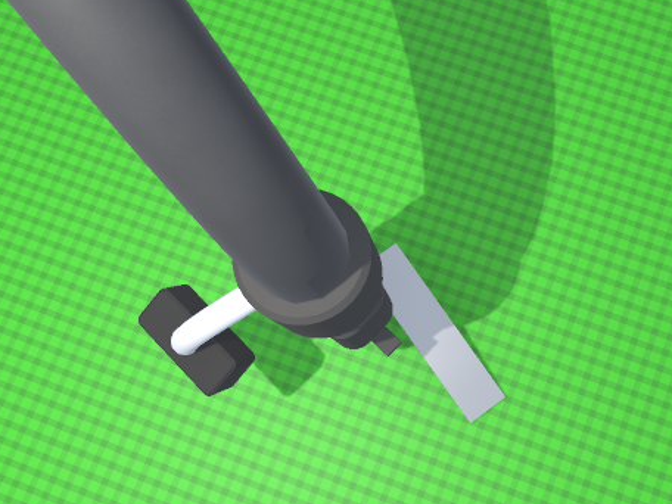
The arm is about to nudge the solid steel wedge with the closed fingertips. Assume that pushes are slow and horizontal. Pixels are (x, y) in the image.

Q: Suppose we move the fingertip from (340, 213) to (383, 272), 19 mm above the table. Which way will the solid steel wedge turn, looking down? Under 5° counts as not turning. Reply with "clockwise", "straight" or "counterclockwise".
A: straight
